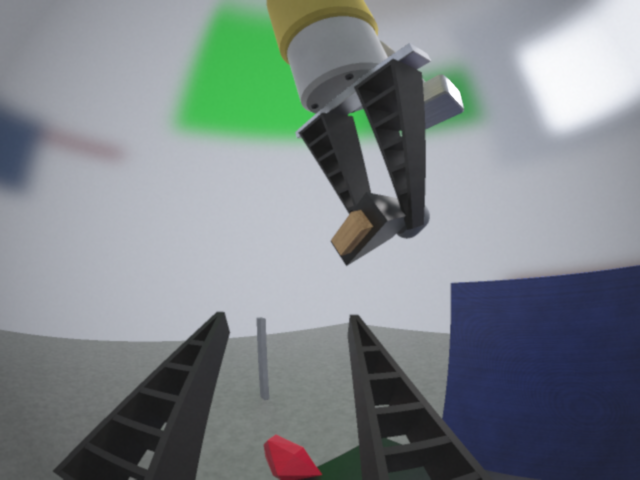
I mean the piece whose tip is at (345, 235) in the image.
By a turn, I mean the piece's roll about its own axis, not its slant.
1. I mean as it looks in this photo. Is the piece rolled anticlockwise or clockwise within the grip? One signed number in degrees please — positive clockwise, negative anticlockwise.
-28
